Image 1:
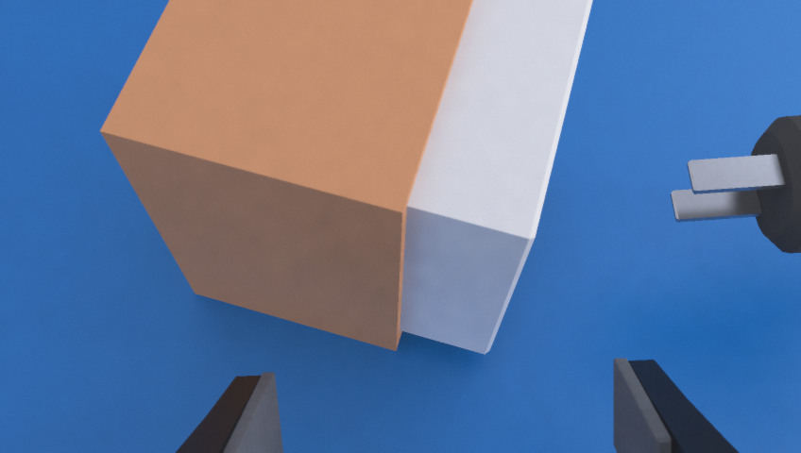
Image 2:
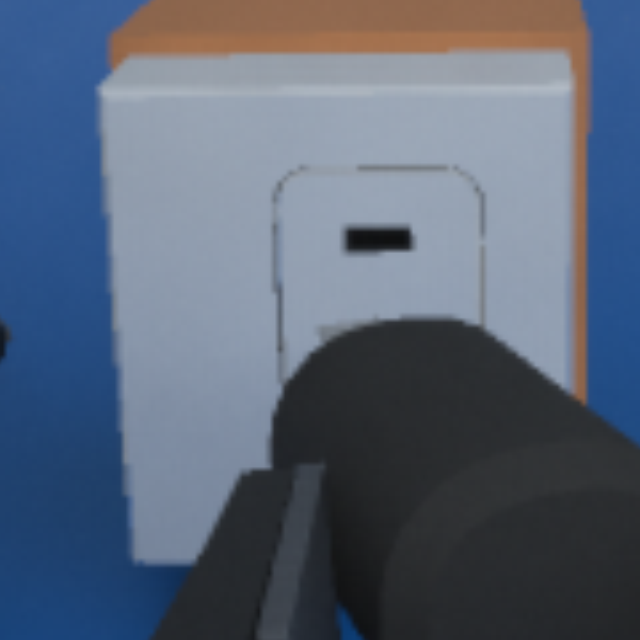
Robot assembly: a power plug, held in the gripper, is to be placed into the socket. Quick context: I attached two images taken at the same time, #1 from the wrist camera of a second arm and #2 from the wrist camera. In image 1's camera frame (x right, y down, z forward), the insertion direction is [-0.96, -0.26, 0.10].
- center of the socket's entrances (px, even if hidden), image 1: (548, 148)
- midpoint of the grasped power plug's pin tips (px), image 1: (681, 192)
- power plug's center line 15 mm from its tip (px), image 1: (760, 186)
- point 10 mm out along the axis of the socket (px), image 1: (599, 161)
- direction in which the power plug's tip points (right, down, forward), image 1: [-1.00, 0.07, 0.03]
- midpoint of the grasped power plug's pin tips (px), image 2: (352, 388)
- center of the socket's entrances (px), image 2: (379, 292)
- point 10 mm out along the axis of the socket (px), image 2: (374, 321)
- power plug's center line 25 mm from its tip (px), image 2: (422, 464)
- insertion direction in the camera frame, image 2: [0.04, -0.25, 0.97]
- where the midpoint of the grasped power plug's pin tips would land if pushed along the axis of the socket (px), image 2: (369, 303)
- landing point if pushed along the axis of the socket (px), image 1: (546, 157)
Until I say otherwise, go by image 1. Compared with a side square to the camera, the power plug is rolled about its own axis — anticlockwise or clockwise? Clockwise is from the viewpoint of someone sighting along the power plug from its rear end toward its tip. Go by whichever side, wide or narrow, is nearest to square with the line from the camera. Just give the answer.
clockwise
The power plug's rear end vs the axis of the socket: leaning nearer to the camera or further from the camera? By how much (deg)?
6.4° further
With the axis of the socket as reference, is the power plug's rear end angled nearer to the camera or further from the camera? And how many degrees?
6.4° further
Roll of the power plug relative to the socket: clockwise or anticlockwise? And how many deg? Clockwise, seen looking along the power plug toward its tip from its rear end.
2.4° anticlockwise
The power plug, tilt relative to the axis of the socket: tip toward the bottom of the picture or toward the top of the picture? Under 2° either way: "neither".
down
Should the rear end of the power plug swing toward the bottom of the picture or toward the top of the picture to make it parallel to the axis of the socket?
down
